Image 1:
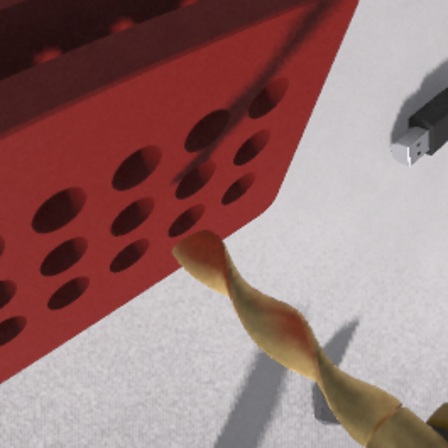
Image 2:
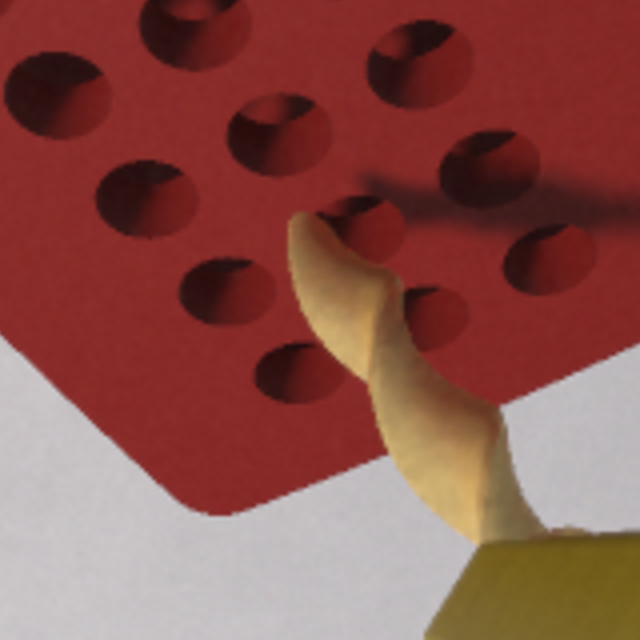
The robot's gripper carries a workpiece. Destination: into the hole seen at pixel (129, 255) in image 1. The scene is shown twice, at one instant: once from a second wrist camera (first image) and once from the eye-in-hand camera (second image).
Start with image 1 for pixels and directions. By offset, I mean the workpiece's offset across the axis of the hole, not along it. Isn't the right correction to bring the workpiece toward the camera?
No
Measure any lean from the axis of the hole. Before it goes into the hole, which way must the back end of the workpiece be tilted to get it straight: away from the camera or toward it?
The back end must be tilted 19° away from the camera.
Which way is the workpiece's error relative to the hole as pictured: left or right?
Right
